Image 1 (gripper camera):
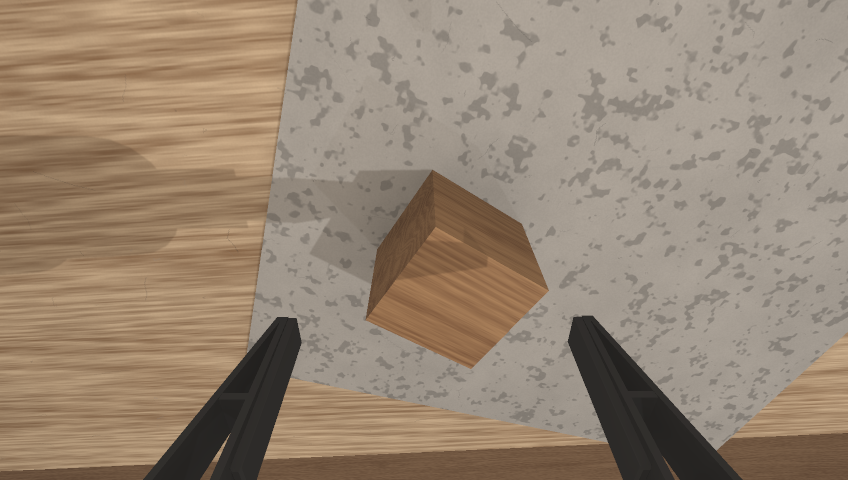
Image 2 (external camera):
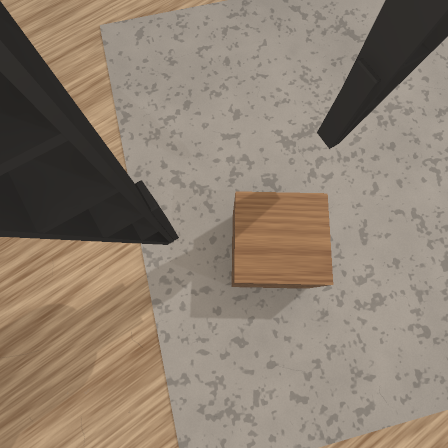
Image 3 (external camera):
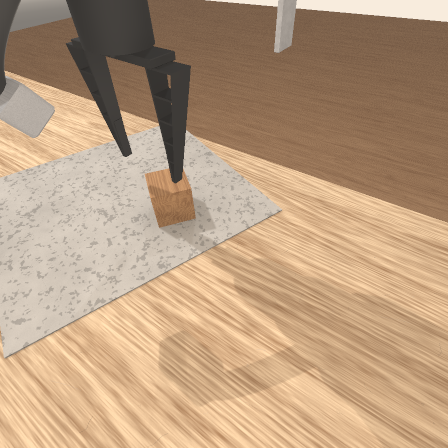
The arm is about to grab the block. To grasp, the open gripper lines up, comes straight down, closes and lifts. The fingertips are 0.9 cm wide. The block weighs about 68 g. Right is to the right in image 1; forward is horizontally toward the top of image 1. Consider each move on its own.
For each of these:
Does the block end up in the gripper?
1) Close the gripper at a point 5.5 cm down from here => No
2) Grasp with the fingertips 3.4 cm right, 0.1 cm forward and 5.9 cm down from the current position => No
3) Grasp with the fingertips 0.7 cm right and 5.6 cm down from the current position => No
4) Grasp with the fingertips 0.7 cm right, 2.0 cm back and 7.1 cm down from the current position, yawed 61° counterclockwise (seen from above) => Yes
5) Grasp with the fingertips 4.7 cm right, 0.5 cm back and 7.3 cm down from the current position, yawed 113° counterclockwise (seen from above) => No
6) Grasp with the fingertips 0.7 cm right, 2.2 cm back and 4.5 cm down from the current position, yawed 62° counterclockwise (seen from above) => Yes
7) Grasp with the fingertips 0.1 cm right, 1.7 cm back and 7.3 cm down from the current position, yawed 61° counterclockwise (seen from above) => Yes
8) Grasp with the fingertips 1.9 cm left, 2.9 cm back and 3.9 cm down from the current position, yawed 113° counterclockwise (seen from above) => No
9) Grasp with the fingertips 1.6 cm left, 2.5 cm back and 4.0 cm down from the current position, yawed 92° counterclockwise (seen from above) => No
